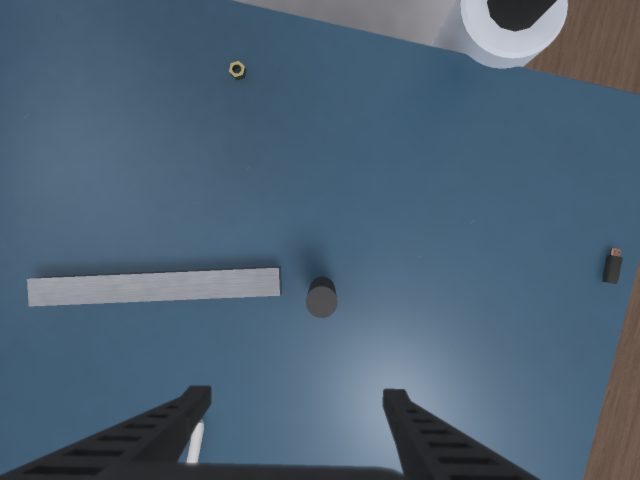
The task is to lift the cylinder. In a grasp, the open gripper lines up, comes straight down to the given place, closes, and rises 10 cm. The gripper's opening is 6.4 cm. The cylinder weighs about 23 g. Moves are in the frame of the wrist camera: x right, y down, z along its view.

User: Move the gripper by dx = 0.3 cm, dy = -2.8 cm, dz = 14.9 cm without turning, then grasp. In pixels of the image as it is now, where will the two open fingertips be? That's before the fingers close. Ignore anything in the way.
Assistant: (275, 276) and (352, 277)

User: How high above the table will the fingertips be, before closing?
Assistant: 2.7 cm

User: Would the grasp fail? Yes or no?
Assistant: Yes
